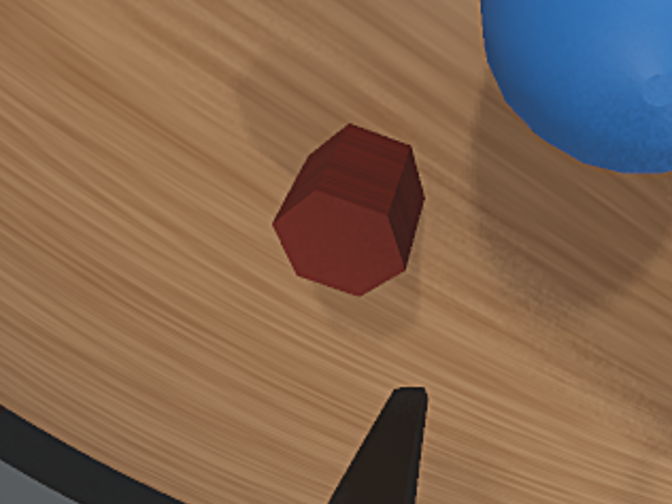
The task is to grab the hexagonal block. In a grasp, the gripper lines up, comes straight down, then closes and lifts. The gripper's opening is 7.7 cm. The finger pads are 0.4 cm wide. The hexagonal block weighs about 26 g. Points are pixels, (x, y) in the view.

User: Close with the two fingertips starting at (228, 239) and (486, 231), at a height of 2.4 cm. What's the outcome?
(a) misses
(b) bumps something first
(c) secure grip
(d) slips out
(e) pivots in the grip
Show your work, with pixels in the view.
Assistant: Way in: clear.
The fingers overlap it by 0.6 cm from their tips.
Width at the pads: 3.2 cm
Once gripped, the pads press on it head-on.
Weight: about 26 g
Center of mass: (352, 209), 0.2 cm horizontally from the middle of where it's gripped
The pads can hold that.
Answer: c
